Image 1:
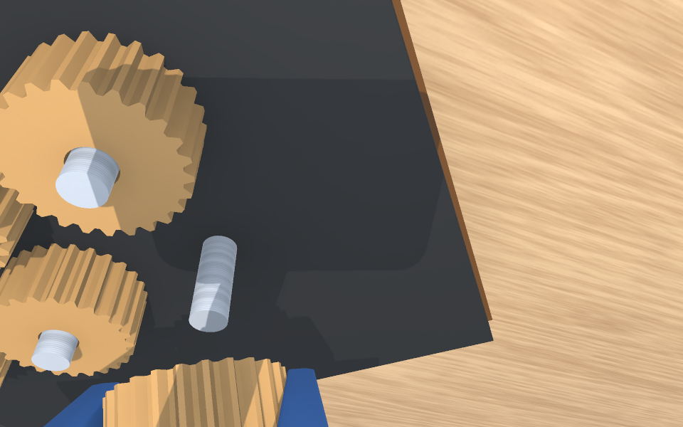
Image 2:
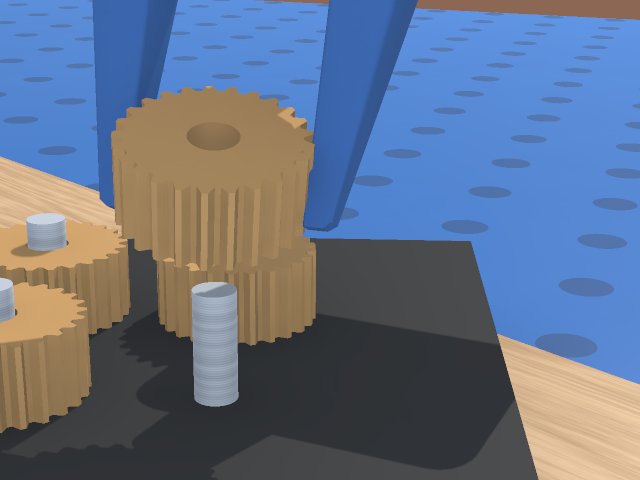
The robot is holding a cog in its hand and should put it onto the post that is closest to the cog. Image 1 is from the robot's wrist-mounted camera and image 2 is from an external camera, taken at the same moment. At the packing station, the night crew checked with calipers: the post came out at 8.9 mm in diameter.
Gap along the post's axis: 16.2 mm
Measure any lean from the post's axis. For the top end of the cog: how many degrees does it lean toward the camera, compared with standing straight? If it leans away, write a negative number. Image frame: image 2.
+19°
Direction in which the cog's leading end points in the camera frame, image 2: [-0.07, 0.80, 0.60]
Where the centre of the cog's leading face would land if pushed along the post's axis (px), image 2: (214, 289)
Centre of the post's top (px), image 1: (208, 321)
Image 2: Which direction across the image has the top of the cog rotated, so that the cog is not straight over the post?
Right
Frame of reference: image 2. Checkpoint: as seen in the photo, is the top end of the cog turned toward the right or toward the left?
right
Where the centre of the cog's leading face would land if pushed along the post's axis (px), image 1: (208, 321)
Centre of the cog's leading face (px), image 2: (212, 211)
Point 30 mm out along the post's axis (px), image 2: (211, 141)
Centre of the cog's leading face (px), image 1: (198, 386)
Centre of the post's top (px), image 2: (214, 289)
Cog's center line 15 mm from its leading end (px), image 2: (213, 145)
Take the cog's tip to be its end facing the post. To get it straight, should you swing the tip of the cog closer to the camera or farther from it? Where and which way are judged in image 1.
farther
